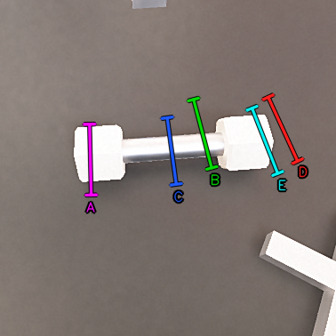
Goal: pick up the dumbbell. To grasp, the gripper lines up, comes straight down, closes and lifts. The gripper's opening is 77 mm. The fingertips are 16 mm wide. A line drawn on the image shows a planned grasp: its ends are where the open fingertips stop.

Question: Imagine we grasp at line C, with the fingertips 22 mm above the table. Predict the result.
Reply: It's held firmly, and lifts cleanly.
